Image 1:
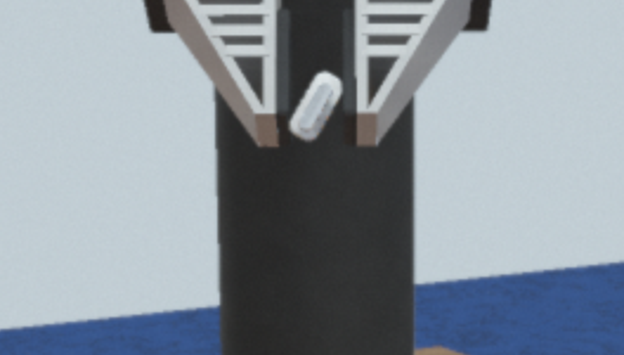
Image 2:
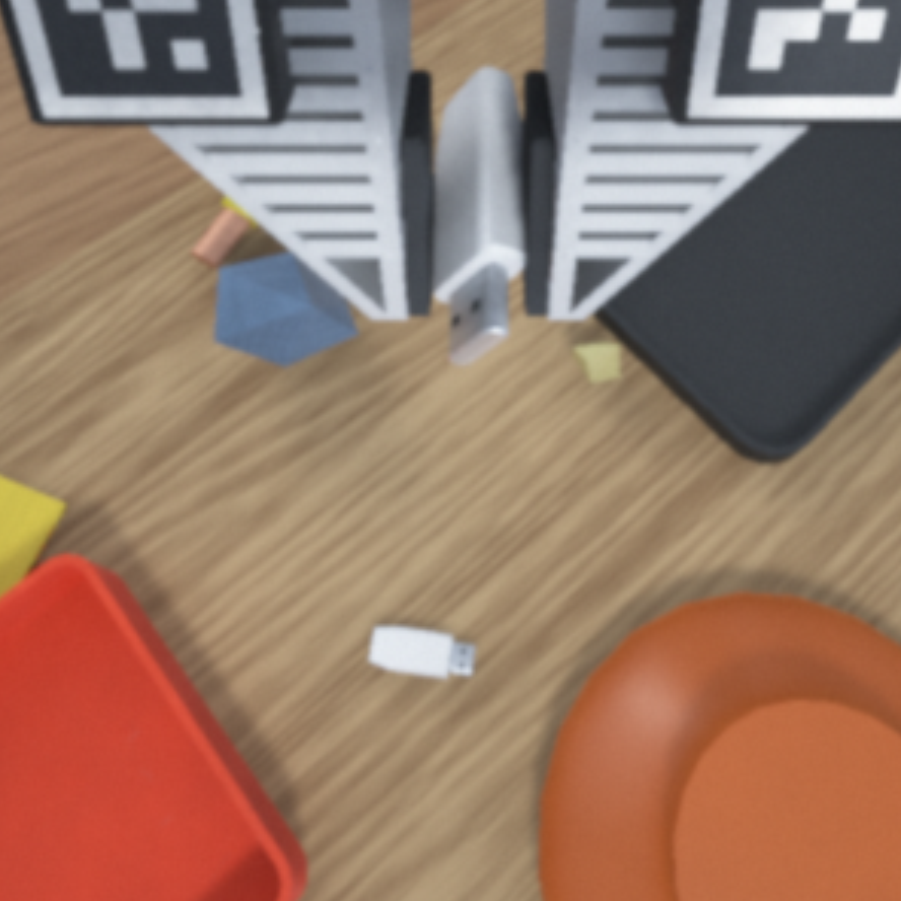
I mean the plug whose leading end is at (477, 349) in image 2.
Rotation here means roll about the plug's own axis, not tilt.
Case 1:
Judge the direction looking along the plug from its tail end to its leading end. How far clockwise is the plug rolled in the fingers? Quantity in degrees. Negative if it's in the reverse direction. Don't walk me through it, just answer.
-30
